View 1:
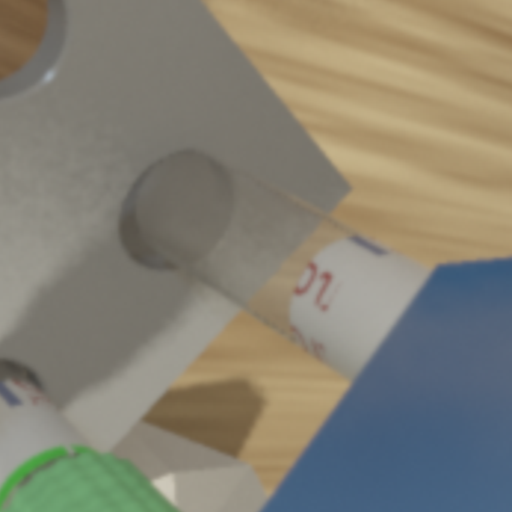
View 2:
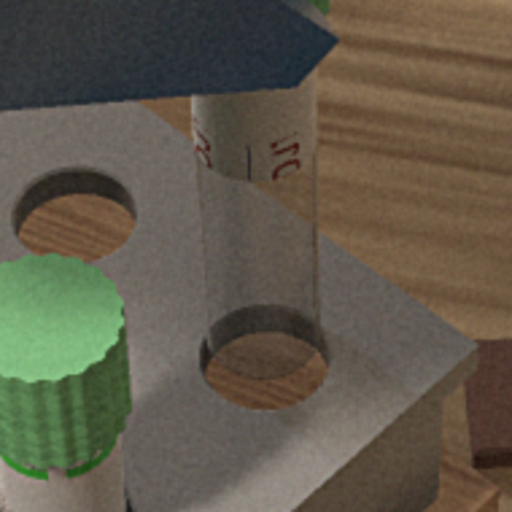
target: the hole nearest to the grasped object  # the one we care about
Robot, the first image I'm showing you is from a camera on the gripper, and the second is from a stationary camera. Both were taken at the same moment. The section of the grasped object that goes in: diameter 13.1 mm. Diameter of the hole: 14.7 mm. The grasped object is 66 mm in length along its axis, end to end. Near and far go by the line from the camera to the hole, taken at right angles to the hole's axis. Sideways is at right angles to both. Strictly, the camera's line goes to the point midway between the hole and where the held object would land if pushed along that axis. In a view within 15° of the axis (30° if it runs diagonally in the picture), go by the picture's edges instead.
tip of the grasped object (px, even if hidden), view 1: (183, 201)
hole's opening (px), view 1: (180, 214)
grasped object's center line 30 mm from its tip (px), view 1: (332, 290)
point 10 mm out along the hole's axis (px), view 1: (226, 247)
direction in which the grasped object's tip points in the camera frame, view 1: [-0.68, -0.33, 0.66]
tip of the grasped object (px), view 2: (264, 340)
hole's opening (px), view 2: (266, 356)
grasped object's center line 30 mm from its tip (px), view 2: (256, 154)
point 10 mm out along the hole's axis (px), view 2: (264, 302)
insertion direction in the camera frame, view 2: [-0.01, 0.64, 0.77]
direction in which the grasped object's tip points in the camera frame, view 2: [0.00, 0.69, 0.72]
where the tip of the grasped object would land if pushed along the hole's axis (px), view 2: (264, 343)
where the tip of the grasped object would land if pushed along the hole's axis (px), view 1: (180, 199)
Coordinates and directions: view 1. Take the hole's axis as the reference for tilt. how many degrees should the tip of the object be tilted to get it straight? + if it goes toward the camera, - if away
+3°
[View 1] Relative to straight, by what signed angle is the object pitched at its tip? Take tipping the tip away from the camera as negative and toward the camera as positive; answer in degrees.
-3°
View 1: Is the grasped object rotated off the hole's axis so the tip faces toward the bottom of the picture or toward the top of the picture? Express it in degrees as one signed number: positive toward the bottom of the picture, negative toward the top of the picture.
3
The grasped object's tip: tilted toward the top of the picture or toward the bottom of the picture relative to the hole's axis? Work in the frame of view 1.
down
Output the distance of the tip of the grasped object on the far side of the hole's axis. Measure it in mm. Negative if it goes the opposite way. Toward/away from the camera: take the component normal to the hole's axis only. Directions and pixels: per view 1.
-1.3
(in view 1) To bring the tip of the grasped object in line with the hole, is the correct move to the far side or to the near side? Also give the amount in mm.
far side, 1.3 mm
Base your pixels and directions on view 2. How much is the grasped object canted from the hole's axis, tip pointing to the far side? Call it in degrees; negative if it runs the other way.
-4
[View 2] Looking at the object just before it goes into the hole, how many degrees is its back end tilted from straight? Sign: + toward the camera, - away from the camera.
-4°
